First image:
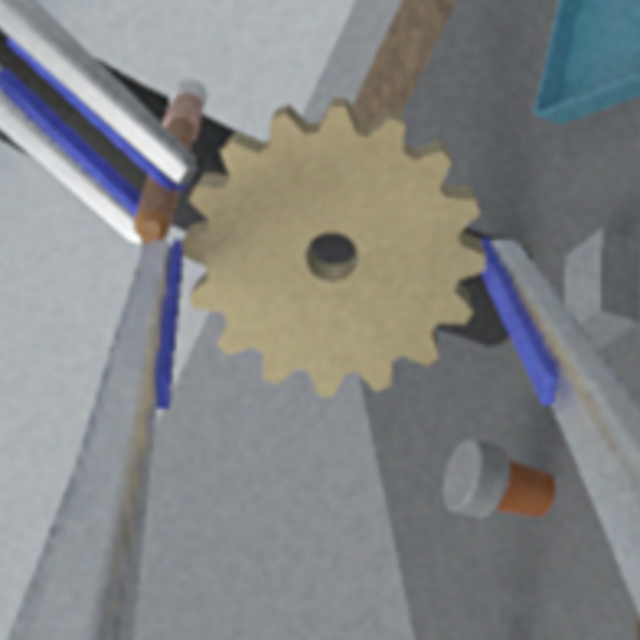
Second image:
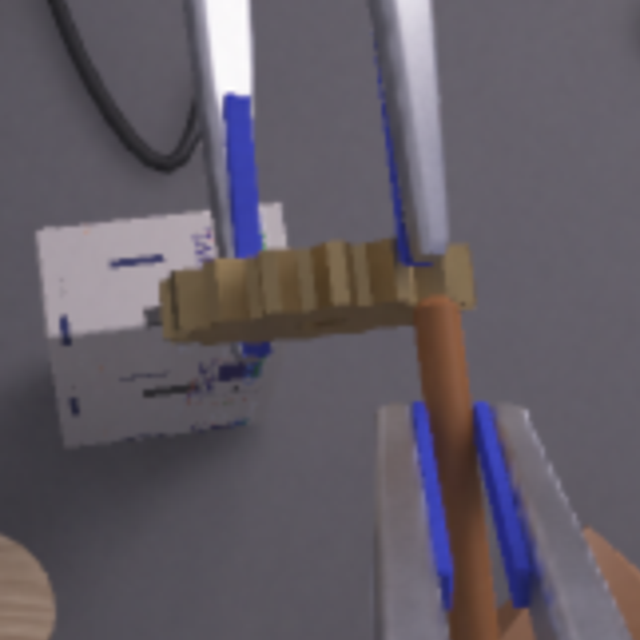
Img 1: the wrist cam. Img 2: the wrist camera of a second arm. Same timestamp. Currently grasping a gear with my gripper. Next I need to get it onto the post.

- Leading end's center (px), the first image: (334, 241)
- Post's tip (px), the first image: (150, 229)
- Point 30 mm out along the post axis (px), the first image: (124, 317)
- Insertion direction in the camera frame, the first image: [0.01, -0.20, 0.98]
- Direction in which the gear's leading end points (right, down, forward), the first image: [0.11, -0.13, 0.99]
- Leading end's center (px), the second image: (320, 324)
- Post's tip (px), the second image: (434, 298)
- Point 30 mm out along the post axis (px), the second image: (403, 53)
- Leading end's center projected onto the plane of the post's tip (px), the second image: (323, 349)
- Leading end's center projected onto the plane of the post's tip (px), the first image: (333, 232)
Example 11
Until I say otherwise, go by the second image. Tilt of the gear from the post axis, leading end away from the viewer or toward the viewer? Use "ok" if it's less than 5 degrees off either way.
Away
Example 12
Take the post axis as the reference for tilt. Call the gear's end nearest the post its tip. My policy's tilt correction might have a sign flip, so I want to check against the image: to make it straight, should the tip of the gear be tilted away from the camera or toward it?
The tip should be tilted toward the camera.
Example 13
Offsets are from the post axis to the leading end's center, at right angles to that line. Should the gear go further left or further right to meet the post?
right
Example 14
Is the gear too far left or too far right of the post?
left
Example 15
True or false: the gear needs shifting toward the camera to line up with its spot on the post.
True
